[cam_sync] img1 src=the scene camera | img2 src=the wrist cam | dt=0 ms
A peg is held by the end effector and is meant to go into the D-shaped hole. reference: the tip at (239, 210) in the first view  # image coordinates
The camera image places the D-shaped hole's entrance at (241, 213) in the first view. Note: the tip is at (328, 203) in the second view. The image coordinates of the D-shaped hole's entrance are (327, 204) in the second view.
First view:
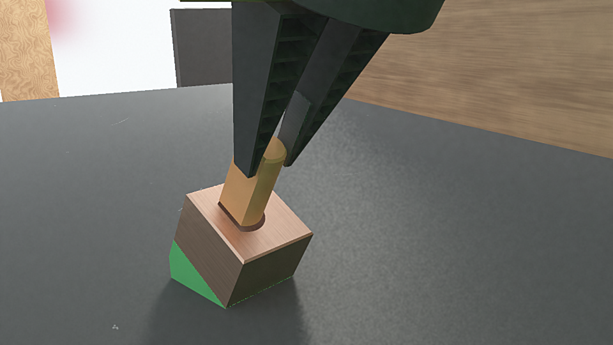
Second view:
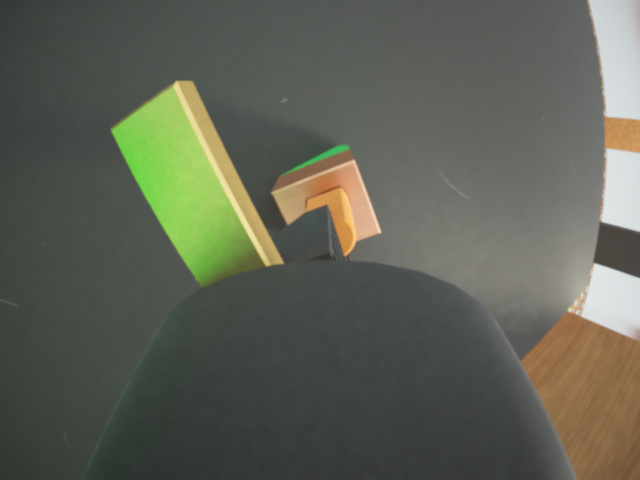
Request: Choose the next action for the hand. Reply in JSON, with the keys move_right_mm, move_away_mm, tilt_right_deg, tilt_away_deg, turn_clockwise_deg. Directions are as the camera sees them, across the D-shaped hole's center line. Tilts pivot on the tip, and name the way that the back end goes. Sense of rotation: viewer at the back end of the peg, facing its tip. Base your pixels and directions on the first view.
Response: {"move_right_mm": 1.1, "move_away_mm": 0.1, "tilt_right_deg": 0, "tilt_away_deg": 0, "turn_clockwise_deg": 0}
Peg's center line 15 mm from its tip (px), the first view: (247, 188)
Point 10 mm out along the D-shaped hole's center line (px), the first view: (246, 198)
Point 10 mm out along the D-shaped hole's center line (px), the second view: (327, 211)
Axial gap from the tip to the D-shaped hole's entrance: 1 mm
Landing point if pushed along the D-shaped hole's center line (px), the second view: (328, 202)
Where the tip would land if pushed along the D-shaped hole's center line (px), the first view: (238, 212)
